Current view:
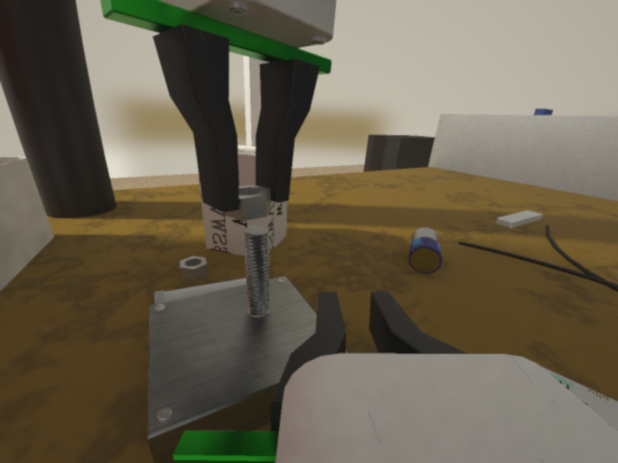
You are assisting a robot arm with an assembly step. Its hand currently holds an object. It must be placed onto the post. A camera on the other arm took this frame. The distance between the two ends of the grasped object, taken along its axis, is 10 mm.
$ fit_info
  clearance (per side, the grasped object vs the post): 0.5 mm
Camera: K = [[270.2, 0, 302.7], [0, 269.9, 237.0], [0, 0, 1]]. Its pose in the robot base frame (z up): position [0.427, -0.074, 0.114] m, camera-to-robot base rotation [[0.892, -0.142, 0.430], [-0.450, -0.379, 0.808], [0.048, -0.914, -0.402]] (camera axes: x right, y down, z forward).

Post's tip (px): (256, 229)
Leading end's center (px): (249, 212)
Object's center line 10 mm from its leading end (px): (247, 191)
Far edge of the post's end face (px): (256, 225)
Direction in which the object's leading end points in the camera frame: [0.00, 0.90, 0.44]
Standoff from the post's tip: 7.7 mm
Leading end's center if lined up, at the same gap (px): (256, 214)
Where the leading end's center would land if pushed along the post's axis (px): (249, 227)
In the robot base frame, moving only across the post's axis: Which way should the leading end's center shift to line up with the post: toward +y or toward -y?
-y
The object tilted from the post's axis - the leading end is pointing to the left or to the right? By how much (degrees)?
3° right
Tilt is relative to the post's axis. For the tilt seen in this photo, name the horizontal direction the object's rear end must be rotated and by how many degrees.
Right, 3°
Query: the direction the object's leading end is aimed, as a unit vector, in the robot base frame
[0.06, 0.02, -1.00]
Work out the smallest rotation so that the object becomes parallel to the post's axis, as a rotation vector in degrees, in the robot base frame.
[-1, 3, 0]
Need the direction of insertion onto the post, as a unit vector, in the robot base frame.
[0.00, 0.00, -1.00]
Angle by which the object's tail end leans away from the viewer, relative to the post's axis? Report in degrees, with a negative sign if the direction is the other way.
-2
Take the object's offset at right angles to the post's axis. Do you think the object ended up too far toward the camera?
No
